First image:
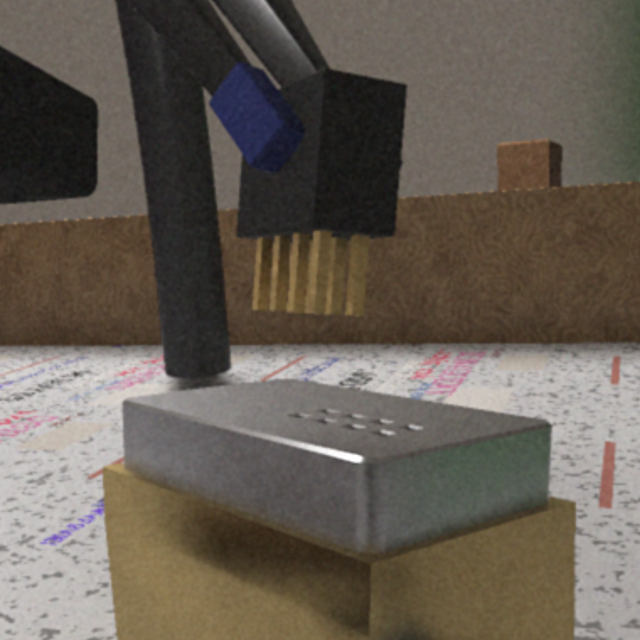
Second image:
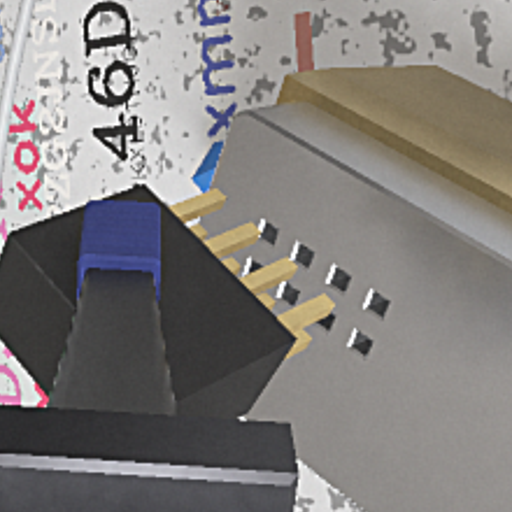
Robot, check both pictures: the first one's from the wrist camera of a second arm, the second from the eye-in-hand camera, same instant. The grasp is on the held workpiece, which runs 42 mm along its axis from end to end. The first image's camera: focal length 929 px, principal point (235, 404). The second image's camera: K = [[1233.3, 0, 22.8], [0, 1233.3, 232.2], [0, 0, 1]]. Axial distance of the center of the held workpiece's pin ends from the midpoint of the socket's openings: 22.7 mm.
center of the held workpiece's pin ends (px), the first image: (304, 312)
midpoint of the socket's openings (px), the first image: (352, 421)
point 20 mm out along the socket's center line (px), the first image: (353, 323)
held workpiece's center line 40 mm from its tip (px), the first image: (320, 103)
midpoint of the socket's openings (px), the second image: (312, 287)
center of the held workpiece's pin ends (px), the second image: (260, 267)
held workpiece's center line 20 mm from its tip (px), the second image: (172, 307)
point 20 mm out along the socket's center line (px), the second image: (238, 312)
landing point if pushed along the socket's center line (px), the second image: (345, 241)
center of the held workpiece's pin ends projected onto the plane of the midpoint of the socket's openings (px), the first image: (304, 426)
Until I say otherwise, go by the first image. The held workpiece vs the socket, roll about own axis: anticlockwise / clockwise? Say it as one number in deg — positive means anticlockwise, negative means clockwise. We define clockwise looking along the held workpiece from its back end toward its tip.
-14
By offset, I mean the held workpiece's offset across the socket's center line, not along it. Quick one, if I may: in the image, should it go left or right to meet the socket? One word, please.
right
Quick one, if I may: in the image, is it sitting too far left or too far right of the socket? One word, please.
left
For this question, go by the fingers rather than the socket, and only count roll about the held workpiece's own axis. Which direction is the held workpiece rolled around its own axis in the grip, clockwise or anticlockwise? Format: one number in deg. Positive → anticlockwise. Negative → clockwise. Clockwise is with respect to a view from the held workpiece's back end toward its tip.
-24
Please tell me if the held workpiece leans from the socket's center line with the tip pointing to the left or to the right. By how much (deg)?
left, 4 degrees
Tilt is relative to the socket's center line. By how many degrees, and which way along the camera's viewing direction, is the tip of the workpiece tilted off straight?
5° toward the camera
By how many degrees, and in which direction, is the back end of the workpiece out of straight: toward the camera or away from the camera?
5°, away from the camera
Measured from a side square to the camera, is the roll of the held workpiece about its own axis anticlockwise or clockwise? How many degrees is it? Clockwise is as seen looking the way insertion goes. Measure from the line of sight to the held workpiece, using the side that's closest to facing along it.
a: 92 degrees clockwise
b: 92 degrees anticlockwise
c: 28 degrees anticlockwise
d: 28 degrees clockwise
c
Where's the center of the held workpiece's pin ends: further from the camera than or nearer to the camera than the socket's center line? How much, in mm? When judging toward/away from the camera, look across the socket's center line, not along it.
nearer, 5.6 mm
